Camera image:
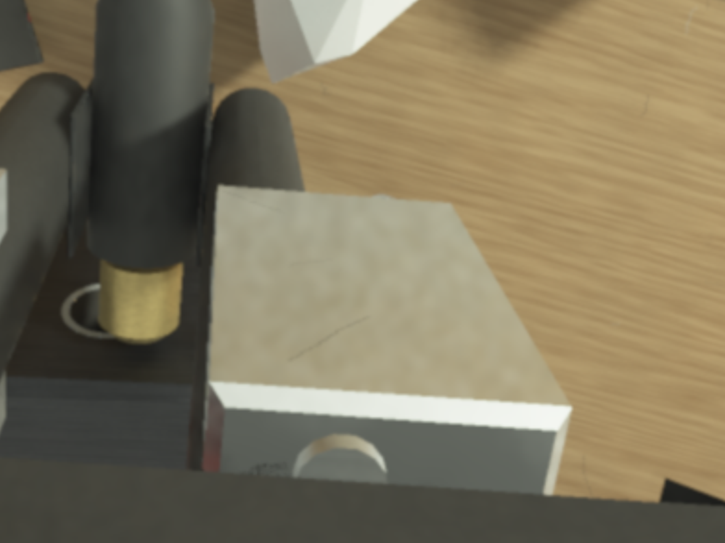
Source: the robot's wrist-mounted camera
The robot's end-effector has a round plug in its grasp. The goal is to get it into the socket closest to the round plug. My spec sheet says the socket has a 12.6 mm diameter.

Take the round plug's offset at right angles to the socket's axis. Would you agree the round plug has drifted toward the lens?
Yes

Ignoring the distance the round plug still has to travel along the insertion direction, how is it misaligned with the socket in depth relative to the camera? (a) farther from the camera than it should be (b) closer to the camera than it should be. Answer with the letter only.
b

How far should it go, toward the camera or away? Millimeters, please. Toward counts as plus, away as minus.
-8.1 mm

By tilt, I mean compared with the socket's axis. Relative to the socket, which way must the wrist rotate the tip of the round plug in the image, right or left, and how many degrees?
Right, 3 degrees

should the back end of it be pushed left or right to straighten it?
left

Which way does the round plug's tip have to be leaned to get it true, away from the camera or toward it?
Away

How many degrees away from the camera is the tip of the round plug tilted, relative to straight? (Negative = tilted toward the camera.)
-8°

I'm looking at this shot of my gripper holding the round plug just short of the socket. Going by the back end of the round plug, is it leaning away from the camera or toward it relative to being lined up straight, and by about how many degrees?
Away from the camera, 8°

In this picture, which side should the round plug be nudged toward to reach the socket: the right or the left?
It should be nudged toward the left.

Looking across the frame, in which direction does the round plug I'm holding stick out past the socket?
To the right.
